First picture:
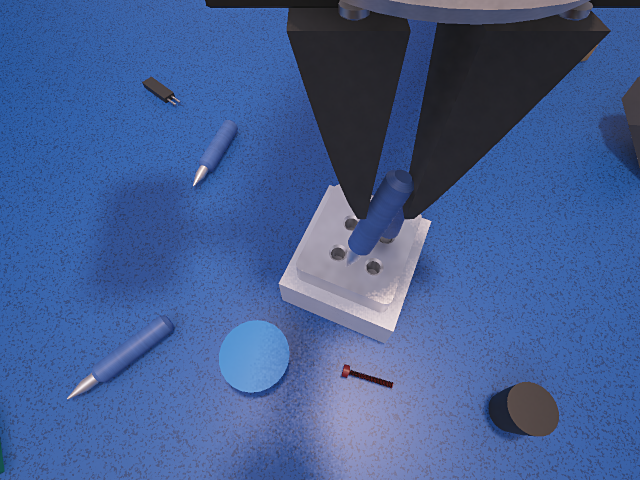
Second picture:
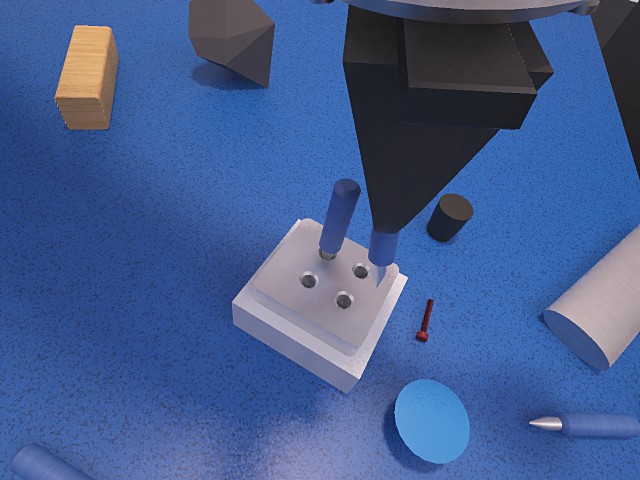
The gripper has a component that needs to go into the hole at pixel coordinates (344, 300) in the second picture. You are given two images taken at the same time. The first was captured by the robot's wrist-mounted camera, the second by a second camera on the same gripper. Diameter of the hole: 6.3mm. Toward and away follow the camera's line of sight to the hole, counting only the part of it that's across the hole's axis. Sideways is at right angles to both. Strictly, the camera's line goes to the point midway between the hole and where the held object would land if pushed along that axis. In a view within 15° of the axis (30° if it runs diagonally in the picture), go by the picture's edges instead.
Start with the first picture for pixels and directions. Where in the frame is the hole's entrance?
(338, 252)

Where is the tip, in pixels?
(346, 266)

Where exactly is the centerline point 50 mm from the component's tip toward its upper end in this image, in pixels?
(400, 181)

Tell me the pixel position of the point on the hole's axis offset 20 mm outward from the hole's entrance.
(340, 230)

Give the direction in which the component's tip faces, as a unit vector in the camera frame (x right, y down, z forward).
[-0.27, 0.57, 0.78]

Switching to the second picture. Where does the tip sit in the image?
(375, 287)

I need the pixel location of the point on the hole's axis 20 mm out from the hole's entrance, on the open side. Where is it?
(355, 275)

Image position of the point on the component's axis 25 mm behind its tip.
(384, 237)

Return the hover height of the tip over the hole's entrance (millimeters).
9.2 mm

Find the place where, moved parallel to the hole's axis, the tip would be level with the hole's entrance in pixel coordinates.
(369, 298)

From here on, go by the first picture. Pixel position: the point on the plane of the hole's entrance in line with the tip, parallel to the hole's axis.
(344, 275)

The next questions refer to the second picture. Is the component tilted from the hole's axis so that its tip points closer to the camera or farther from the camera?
Closer

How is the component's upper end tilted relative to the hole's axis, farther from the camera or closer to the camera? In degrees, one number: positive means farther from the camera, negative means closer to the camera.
11

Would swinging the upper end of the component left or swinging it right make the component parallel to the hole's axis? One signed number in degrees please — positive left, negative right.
-14

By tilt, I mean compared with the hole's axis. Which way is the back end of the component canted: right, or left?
It's canted left.

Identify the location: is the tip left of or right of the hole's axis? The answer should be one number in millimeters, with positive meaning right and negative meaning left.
8.9

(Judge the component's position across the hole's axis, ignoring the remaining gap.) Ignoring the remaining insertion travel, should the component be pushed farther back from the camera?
No.

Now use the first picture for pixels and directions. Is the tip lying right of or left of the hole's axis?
Right

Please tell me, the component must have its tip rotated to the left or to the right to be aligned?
To the right.

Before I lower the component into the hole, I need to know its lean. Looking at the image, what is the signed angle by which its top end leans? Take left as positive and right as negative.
-14°

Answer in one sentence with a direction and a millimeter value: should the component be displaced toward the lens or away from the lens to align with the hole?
It should be displaced 10.0 mm away from the lens.

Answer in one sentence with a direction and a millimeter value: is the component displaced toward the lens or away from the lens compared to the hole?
It is displaced 10.0 mm toward the lens.
